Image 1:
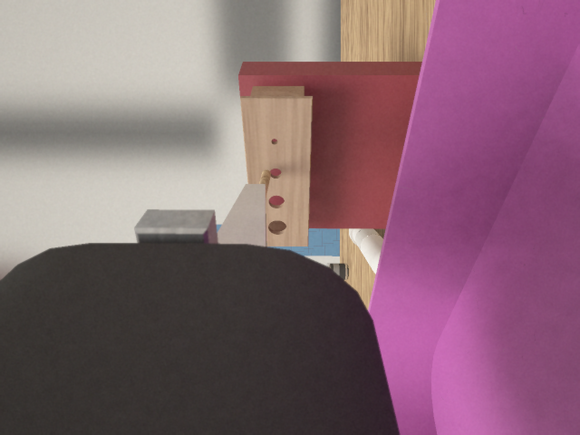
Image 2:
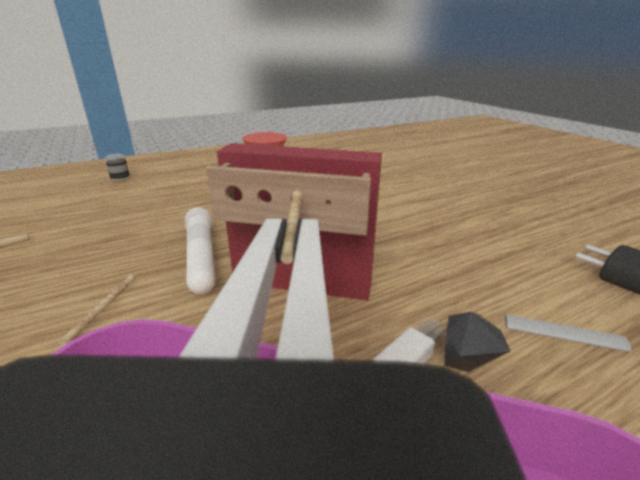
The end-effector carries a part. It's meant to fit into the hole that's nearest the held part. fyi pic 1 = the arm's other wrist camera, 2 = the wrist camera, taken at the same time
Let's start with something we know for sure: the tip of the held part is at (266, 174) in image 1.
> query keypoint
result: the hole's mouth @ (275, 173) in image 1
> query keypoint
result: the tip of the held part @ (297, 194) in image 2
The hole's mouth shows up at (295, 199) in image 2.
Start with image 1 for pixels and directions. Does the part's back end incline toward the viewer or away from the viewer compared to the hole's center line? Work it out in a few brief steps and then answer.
If it were straight, the part would be seen about 33° from end-on
It's seen about 21° from end-on
Its back end leans 33 - 21 = 12° toward the viewer, so its tip points away from the viewer
Final answer: Toward

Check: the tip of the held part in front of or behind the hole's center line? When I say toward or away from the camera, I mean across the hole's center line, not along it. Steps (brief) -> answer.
Image 1: tip at (266, 174), hole at (275, 173)
Image 2: tip at (297, 194), hole at (295, 199)
Let g be the gap along the axis, d the offset away from image 1's camera, and s the offset to the right in image 1
s ≈ -4.3 mm
In image 1 it looks 0.7 mm out along the axis: 0.54 g + 0.84 d + 0.02 s = 0.7
In image 2 it looks -0.9 mm across the axis (right is positive): -0.89 d + 0.45 s = -0.9
Solving: g = 3.3 mm, d = -1.2 mm
Final answer: In front

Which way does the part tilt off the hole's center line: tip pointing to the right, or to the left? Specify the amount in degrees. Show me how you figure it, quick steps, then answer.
Tip at (266, 174)
10 mm back along its center line: (264, 182)
If it were straight, that would be at (265, 186)
The difference has a component of 0.8 px to the left
At about 2.22 px/mm, that's 0.8 / 2.22 = 0.4 mm
Its back end leans asin(0.4 / 10) = 2° that way, so its tip points to the right
Final answer: Right, 2°
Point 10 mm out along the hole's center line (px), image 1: (274, 185)
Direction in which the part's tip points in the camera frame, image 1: [0.03, -0.45, 0.89]
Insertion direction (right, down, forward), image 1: [0.02, -0.63, 0.78]
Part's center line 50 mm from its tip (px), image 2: (289, 242)
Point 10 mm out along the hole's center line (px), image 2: (290, 207)
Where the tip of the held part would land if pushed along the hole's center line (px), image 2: (298, 192)
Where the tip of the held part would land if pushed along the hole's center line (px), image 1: (266, 170)
